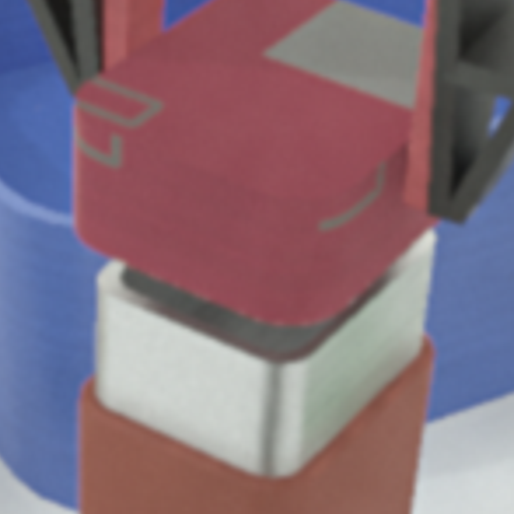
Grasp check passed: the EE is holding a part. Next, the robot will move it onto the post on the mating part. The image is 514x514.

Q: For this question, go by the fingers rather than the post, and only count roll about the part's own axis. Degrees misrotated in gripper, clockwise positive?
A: +5°
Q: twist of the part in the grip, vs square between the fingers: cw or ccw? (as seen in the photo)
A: cw
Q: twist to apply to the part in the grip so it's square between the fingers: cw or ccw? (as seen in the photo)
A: ccw
